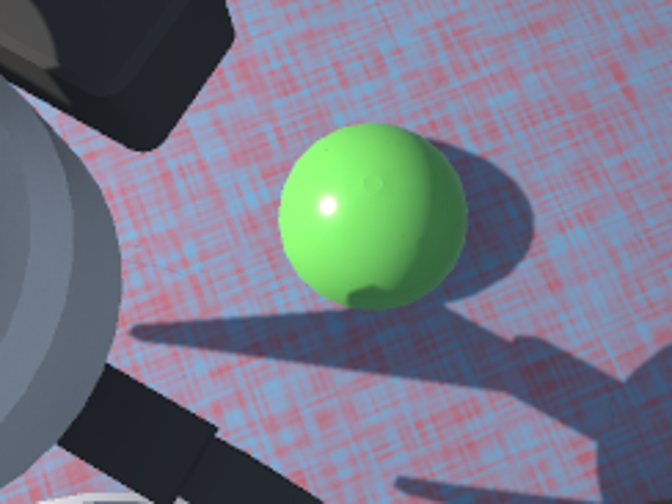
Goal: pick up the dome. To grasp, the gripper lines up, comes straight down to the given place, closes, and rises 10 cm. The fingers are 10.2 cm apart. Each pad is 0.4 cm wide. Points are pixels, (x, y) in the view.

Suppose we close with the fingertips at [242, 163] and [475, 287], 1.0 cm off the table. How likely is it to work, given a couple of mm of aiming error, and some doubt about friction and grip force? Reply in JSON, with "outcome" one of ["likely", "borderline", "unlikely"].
{"outcome": "likely"}
